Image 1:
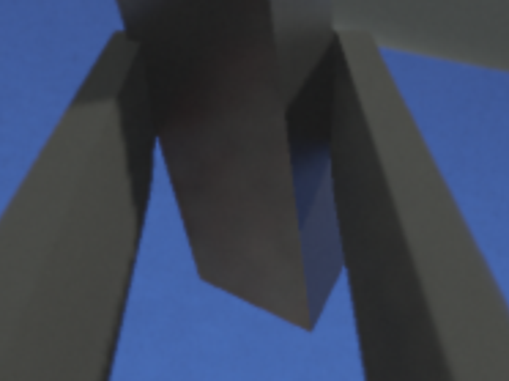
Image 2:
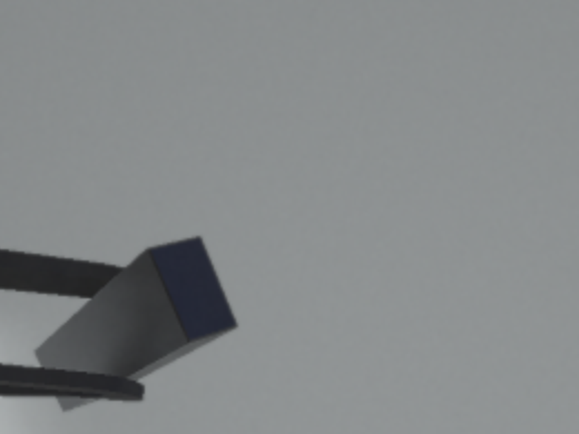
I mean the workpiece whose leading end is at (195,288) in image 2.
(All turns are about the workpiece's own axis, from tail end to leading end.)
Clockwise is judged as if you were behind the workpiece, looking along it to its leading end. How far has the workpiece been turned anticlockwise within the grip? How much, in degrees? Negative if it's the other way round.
-28.2

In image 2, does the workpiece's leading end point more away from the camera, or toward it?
Toward
